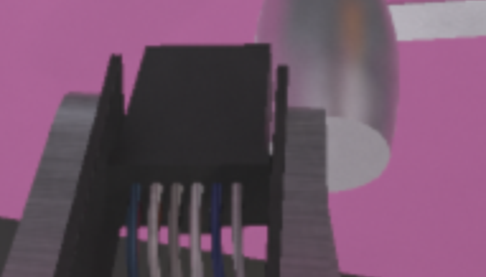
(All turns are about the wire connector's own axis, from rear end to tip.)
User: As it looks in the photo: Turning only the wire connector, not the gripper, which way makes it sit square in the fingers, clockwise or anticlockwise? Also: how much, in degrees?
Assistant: 5° clockwise
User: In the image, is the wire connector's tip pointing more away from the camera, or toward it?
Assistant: Away
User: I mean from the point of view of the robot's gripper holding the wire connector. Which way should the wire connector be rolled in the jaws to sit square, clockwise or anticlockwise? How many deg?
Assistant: 5° clockwise
